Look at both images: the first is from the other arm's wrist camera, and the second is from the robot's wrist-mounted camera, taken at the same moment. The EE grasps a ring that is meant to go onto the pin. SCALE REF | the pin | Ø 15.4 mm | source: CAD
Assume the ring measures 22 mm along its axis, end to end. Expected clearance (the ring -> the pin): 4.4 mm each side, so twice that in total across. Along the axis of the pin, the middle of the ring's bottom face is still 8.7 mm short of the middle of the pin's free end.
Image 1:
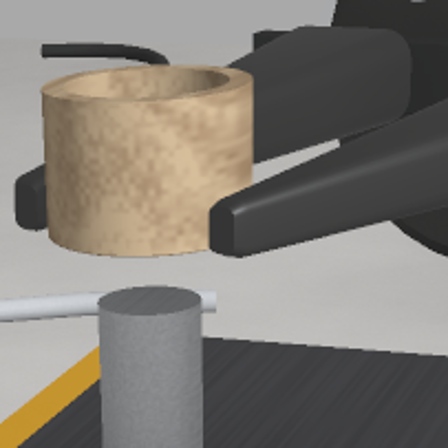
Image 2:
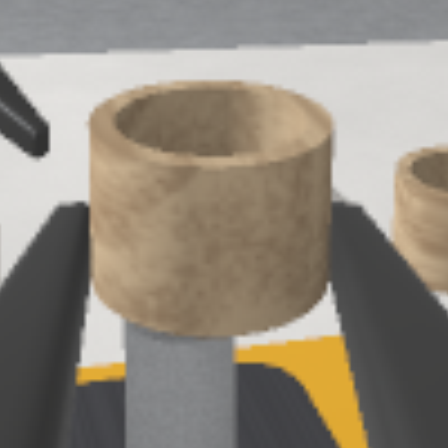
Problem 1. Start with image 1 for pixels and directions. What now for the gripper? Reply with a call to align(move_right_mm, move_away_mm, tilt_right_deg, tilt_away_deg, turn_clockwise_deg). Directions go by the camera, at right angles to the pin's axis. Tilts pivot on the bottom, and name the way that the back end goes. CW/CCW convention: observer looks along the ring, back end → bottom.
align(-0.3, -7.2, 0, 0, 0)
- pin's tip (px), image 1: (149, 300)
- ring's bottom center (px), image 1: (149, 230)
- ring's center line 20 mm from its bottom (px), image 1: (146, 96)
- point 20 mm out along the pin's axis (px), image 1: (146, 166)
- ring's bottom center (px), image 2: (209, 277)
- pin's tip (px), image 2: (180, 313)
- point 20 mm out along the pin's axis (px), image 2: (180, 178)
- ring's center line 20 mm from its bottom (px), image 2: (210, 133)
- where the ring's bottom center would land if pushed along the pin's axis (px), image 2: (209, 337)
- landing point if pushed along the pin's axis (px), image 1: (151, 286)

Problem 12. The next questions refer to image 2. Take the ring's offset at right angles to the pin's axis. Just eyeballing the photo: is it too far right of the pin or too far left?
It's too far right.

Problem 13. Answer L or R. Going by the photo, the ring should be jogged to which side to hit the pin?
L
